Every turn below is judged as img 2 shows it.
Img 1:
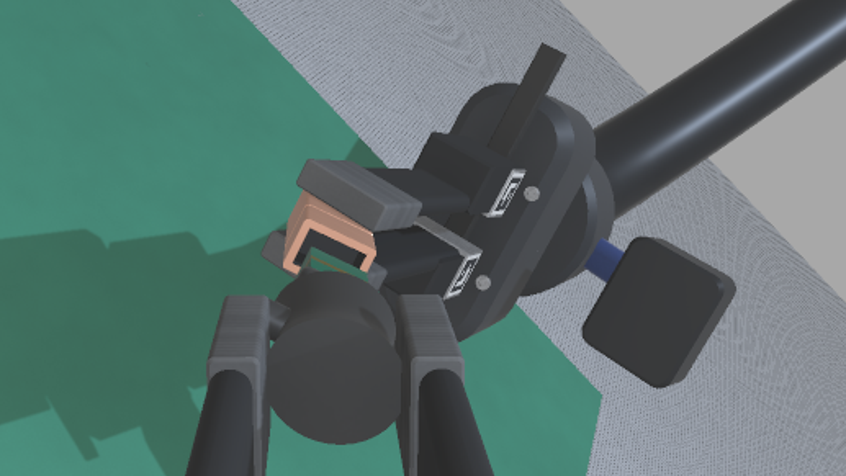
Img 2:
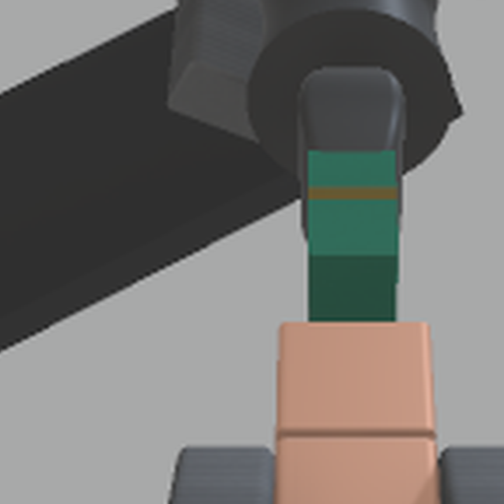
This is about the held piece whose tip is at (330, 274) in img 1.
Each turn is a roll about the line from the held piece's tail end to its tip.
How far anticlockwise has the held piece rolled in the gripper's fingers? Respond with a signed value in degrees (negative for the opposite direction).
27
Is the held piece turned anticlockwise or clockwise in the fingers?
Anticlockwise
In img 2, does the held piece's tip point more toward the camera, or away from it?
Toward
